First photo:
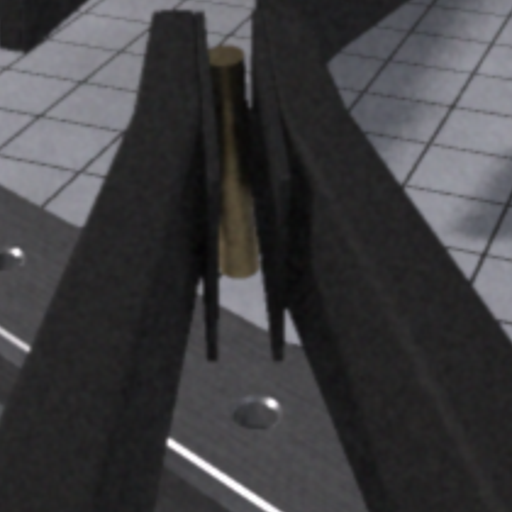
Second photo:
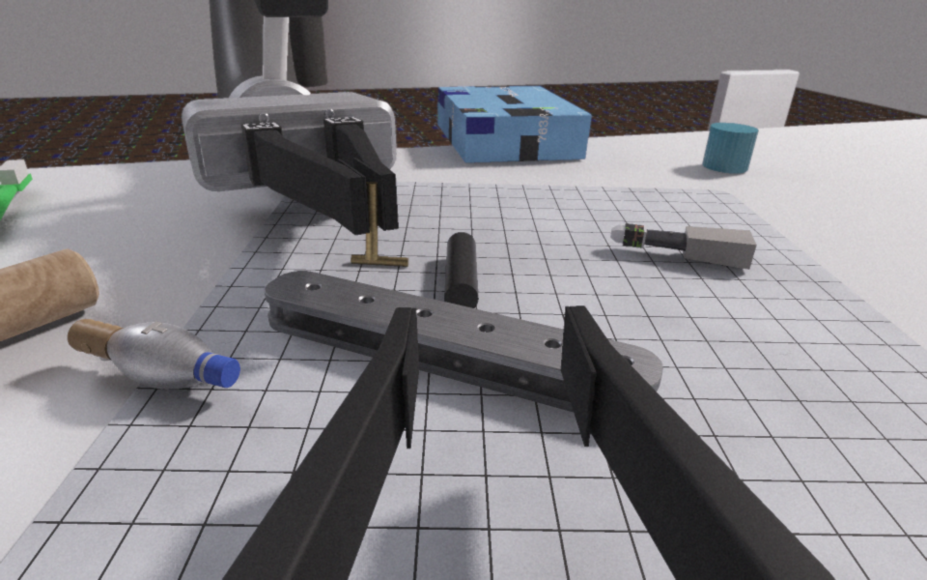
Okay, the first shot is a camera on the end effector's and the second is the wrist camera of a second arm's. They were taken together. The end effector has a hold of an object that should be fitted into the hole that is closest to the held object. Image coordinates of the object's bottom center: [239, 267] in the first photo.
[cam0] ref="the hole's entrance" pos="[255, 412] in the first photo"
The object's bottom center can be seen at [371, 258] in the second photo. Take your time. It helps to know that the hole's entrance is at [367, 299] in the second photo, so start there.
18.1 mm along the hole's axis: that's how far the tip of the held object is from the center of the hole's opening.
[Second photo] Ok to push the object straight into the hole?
Not yet. Tilt the object's top 3 deg left and 7 deg towards the camera, pivoting on its bottom. Move the object 2.6 mm left and 1.9 mm away from the camera. Then push it straight in.
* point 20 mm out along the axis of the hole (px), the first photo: [258, 263]
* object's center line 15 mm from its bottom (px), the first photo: [231, 157]
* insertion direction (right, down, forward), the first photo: [0.01, 0.95, 0.33]
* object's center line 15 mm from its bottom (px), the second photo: [371, 218]
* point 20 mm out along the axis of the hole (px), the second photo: [364, 252]
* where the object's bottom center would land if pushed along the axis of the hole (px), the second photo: [373, 301]
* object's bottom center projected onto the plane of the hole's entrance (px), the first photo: [238, 399]
